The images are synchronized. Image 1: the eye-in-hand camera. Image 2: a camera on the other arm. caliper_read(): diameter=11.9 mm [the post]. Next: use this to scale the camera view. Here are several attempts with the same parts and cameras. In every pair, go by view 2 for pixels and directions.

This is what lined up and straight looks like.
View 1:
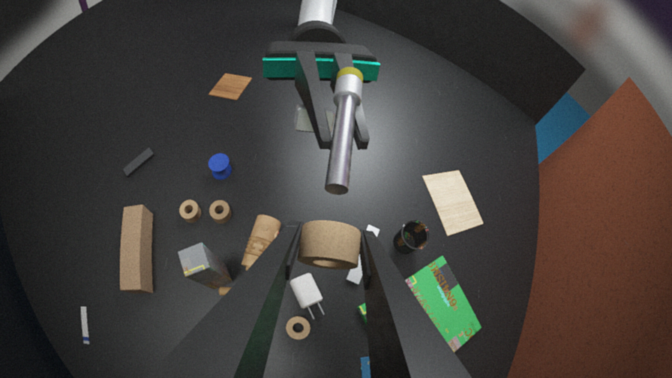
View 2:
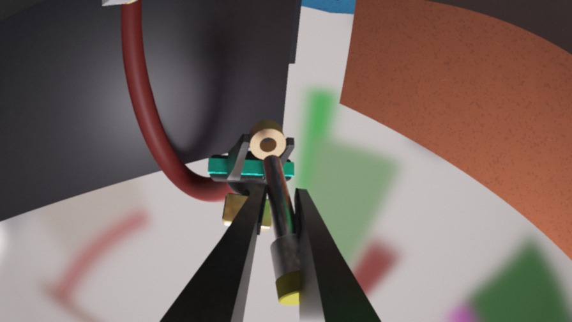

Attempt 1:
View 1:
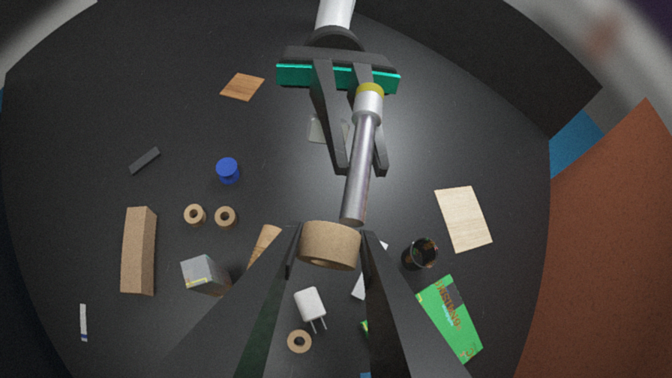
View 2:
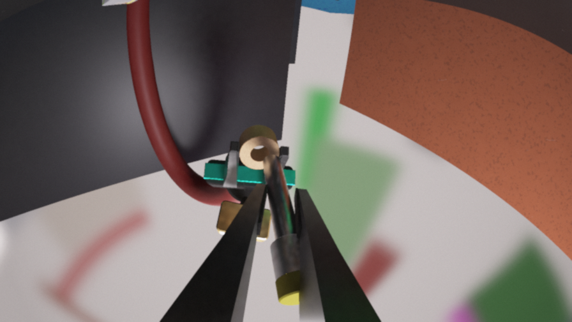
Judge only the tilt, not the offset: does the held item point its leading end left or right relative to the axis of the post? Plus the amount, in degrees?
1° right
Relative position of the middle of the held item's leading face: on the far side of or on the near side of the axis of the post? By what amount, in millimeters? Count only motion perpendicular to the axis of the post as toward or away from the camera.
4.6 mm to the near side
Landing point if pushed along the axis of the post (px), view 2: [260, 158]
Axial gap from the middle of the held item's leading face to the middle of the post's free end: 4.9 mm

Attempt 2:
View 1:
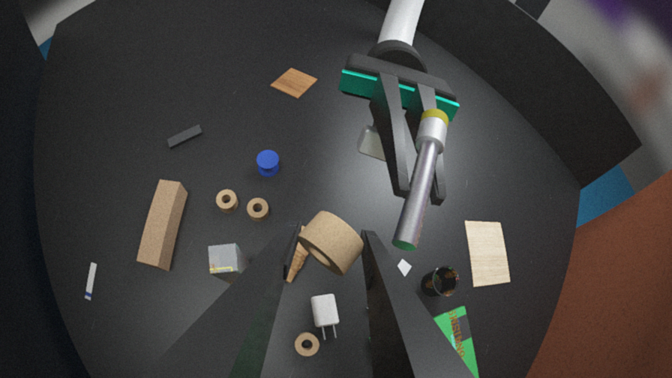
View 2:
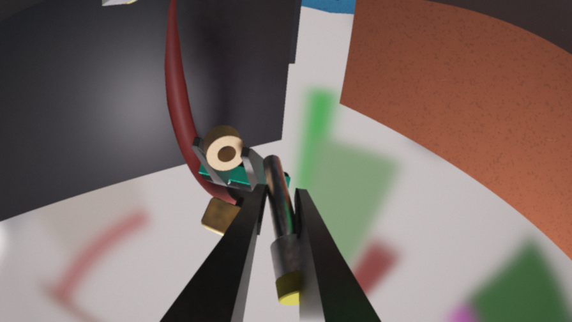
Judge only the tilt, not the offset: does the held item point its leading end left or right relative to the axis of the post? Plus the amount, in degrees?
17° right
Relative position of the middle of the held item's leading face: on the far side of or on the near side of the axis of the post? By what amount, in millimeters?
5.7 mm to the near side
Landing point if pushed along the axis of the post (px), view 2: [226, 157]
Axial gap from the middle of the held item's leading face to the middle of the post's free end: 4.3 mm

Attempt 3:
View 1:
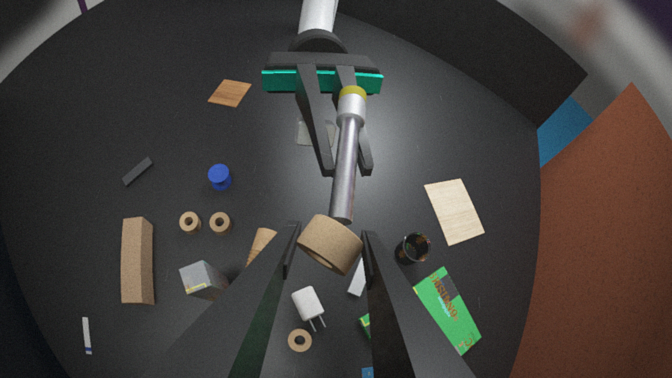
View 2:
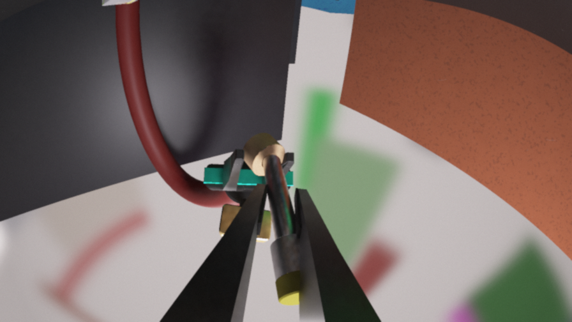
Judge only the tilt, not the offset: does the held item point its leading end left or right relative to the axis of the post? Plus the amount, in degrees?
25° right
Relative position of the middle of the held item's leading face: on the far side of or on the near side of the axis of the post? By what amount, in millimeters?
3.4 mm to the far side
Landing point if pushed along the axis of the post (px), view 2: [270, 166]
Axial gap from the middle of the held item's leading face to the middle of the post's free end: 6.6 mm

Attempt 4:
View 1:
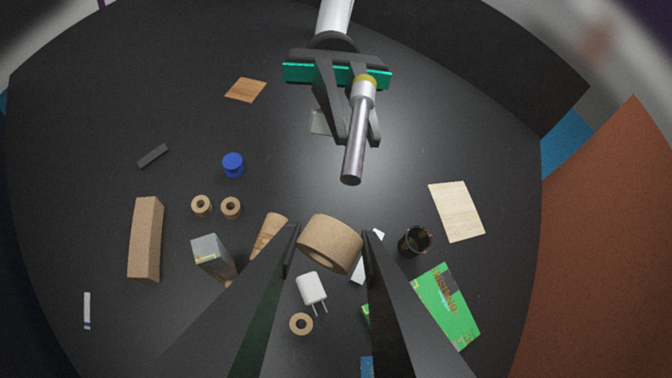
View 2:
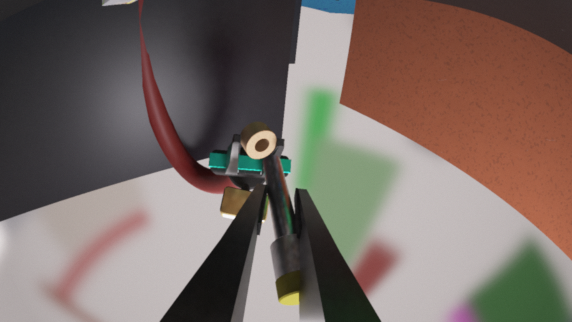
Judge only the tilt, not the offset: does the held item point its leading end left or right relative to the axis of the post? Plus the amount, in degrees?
19° right
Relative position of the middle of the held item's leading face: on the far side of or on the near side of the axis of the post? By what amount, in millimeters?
6.5 mm to the far side
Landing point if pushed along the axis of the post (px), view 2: [266, 171]
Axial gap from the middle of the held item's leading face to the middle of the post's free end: 33.0 mm

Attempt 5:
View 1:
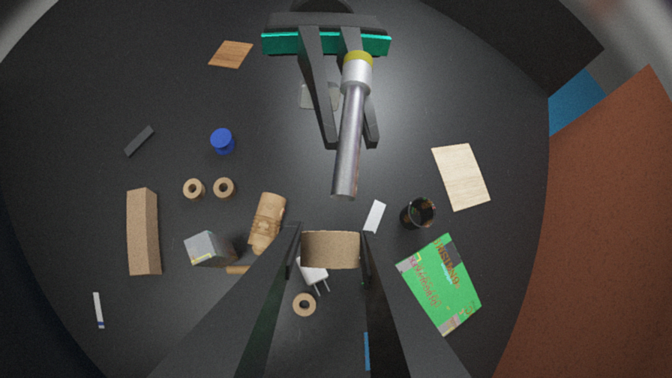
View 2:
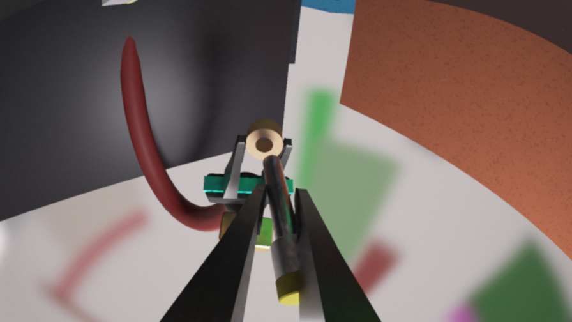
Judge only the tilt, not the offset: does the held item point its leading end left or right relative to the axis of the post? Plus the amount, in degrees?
7° left
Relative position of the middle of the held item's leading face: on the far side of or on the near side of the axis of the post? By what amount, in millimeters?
3.5 mm to the near side
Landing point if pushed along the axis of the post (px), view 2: [266, 158]
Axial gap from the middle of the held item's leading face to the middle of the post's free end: 16.7 mm
